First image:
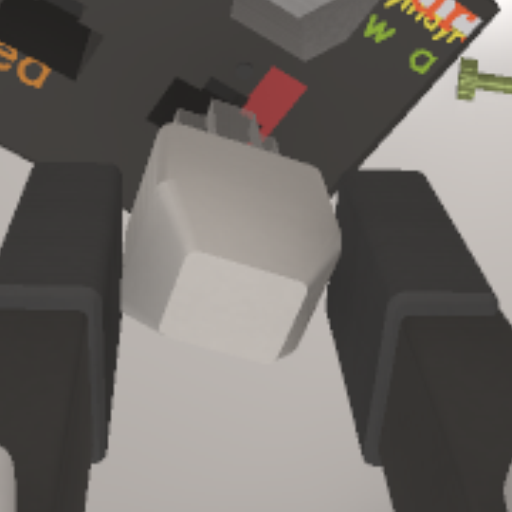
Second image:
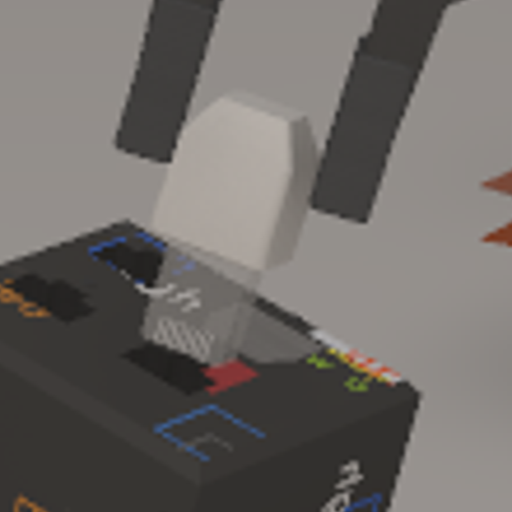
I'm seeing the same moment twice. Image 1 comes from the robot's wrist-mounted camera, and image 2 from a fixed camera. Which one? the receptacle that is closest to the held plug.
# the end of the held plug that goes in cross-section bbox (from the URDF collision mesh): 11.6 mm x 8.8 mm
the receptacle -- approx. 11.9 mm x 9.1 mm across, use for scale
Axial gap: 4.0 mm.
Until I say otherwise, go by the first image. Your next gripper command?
Tilt the held plug's tail end 2.4° to the left and 12.5° further from the camera, pivoting on its leading end. Roll it 14.0° clockwise, as seen from its tail end. Shift the held plug 0.0017 m to the left and 0.0009 m nearer to the camera. Then slide it straight in.
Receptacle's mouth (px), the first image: [204, 122]
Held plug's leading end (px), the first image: [217, 148]
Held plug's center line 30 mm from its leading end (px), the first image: [229, 277]
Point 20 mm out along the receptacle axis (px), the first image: [198, 229]
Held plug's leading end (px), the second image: [187, 349]
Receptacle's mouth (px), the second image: [169, 368]
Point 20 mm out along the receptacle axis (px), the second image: [202, 240]
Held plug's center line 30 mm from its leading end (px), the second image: [252, 142]
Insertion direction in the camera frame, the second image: [-0.12, 0.90, 0.43]
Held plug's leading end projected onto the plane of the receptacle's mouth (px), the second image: [181, 375]
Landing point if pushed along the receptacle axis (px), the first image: [218, 129]
